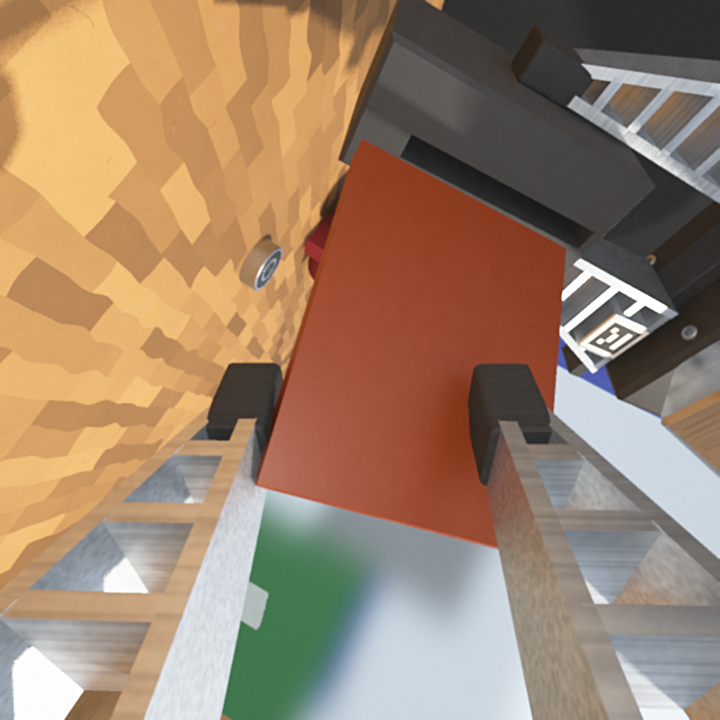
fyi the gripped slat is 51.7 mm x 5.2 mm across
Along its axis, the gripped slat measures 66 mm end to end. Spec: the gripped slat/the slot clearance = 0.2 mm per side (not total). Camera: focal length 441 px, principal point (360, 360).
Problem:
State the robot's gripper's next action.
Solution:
Swing the gripped slat's tail end 13° to the right and 16° nearer to the camera, pivoting on its leading end. Twist it 2° anticlockwise, as seen from its tail end. Shift the gripped slat 0.0079 m to the right and 0.0072 m further from the camera. Then guide it straight in.
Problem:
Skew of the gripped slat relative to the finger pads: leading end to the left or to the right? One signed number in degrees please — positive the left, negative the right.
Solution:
-12
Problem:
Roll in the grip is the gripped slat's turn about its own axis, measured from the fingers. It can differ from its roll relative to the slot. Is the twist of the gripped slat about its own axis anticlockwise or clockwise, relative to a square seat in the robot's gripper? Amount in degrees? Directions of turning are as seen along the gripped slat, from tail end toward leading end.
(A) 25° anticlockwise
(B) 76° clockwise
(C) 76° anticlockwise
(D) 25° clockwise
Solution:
D
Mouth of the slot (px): (501, 196)
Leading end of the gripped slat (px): (465, 204)
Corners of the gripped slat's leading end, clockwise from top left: (362, 138), (566, 247), (548, 258), (352, 156)
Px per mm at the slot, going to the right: 4.5
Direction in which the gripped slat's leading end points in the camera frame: [0.23, -0.91, 0.35]
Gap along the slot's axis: 0.0124 m
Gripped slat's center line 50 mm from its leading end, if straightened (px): (482, 387)
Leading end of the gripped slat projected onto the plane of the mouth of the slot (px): (462, 176)
